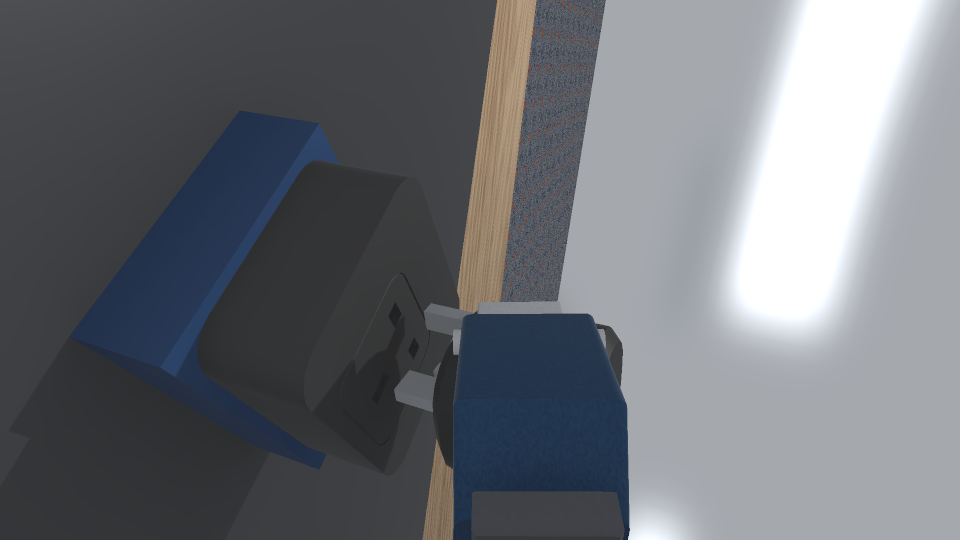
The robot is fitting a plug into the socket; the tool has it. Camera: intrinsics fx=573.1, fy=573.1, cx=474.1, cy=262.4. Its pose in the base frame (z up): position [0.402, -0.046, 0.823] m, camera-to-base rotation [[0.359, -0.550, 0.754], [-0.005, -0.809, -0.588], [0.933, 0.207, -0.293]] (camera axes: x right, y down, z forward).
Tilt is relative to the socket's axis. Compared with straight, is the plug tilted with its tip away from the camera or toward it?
It's tilted with its tip away from the camera.

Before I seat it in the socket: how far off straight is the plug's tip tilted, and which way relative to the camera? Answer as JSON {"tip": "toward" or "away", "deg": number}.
{"tip": "away", "deg": 7}

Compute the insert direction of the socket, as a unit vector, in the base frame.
[0.00, 0.00, -1.00]

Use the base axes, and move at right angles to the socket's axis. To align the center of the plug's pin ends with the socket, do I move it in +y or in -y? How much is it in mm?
+y, 0.9 mm

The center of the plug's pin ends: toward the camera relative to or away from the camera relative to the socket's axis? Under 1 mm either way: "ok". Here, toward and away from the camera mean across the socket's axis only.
away

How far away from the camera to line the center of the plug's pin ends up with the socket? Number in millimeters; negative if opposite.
-1.7

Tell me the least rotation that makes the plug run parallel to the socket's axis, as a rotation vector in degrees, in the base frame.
[6, 4, 0]

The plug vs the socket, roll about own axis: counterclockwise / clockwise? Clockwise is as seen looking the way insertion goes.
clockwise

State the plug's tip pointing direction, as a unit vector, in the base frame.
[0.07, -0.10, -0.99]
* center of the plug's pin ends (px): [415, 366]
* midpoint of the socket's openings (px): [391, 362]
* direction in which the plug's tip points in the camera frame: [-0.90, -0.17, 0.41]
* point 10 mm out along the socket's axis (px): [424, 371]
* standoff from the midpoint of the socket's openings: 6.5 mm
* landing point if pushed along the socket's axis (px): [394, 360]
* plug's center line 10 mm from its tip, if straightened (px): [448, 376]
